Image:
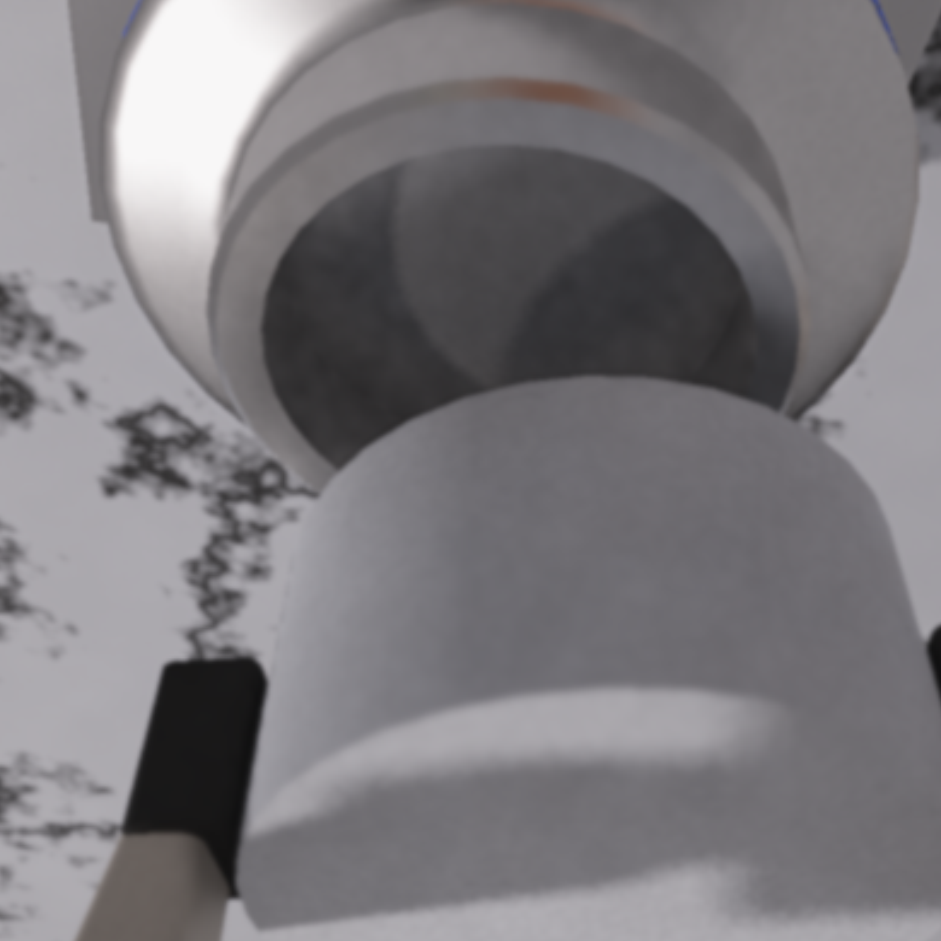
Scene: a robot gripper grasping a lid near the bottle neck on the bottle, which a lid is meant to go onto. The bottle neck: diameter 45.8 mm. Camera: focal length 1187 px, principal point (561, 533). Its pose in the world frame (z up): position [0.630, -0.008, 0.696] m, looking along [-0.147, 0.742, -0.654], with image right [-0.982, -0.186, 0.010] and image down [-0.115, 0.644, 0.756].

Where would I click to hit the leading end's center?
(592, 605)
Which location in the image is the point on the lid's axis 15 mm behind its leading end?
(599, 757)
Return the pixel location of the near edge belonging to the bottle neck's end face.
(499, 98)
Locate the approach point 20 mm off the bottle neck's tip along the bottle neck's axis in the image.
(505, 567)
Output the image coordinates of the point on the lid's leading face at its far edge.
(587, 765)
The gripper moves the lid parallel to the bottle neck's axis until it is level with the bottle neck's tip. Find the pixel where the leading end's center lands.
(589, 534)
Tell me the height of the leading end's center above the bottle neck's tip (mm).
8.0 mm
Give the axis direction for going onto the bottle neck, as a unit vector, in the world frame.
[0.00, 0.00, -1.00]
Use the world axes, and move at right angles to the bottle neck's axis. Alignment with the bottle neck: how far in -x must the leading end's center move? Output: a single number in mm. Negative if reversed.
-10.0
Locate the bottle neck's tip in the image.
(510, 365)
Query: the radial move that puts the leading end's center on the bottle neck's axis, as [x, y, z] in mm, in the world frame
[10.0, -18.3, 0.0]
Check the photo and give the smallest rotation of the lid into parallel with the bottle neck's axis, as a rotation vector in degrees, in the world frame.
[-2, 0, 0]
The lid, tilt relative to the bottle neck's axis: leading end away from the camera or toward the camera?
away
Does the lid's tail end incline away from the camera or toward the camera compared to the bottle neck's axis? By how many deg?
toward, 2°
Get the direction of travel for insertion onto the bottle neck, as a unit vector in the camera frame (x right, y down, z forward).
[-0.01, -0.76, 0.65]
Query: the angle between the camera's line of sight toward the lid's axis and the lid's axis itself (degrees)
51°
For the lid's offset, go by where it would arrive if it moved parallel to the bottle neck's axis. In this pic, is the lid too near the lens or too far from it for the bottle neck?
Too far
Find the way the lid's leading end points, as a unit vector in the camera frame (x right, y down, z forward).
[-0.02, -0.73, 0.68]
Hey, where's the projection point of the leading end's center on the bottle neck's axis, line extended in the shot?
(508, 438)
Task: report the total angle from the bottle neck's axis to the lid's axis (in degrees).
2°
